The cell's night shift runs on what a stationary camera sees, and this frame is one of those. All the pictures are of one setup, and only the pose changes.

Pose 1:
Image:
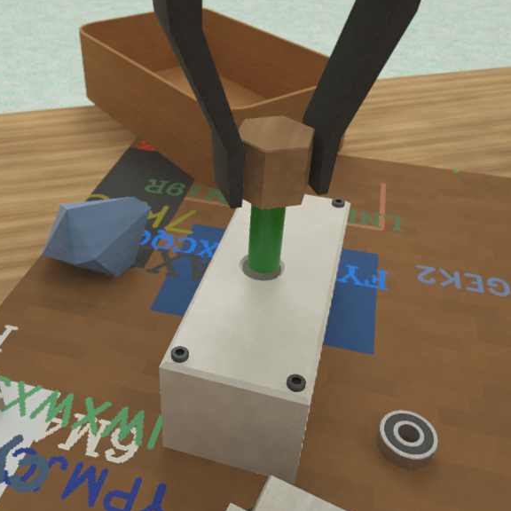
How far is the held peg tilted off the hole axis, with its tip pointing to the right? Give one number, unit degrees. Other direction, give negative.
0

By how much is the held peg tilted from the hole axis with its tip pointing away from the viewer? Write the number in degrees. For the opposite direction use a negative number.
0
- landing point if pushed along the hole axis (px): [263, 267]
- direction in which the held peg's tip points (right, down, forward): [-0.01, 0.80, 0.60]

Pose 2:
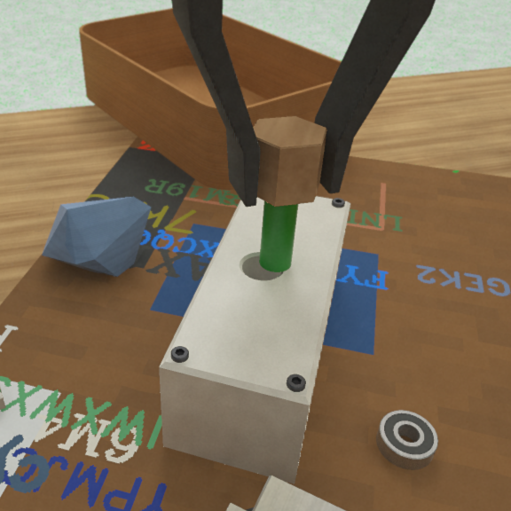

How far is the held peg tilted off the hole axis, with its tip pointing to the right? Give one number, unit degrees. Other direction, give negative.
0

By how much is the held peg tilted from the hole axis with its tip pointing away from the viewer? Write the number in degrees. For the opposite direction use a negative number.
-2
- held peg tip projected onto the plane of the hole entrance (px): [275, 263]
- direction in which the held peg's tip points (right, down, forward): [-0.01, 0.82, 0.57]
